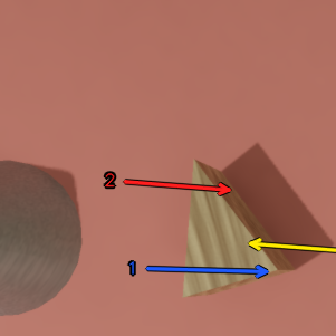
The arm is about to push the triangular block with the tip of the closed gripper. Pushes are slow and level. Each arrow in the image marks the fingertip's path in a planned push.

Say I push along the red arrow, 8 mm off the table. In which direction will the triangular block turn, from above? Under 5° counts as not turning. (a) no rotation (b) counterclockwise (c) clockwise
c
